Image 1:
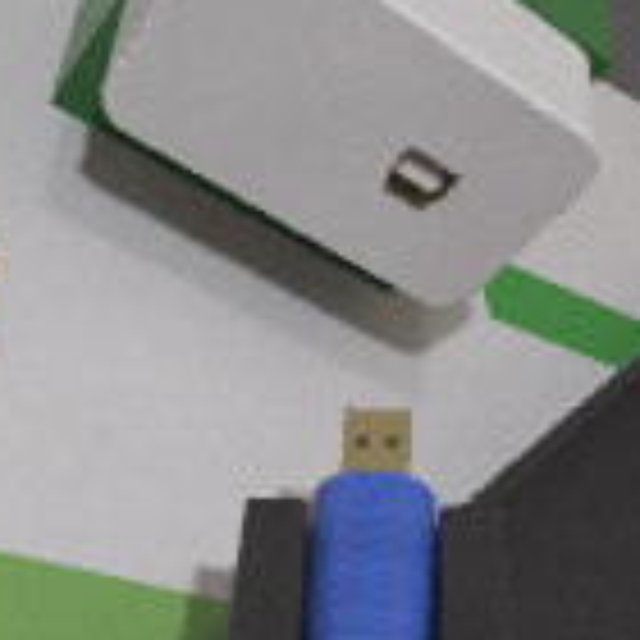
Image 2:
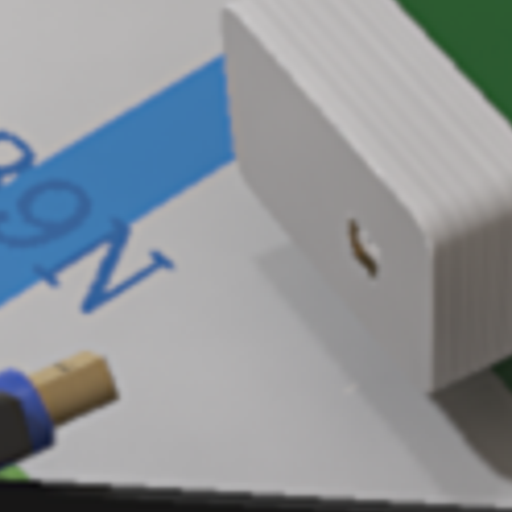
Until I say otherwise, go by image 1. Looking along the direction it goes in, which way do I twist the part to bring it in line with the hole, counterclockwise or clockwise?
Twist it 34° clockwise.

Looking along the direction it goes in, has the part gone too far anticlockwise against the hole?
Yes

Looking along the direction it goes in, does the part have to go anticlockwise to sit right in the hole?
No

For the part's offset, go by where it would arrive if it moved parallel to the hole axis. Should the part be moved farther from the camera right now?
No

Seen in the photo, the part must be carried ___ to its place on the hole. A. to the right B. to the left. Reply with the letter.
A

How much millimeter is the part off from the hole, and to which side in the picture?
4.6 mm to the left

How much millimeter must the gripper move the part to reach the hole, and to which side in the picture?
4.6 mm to the right
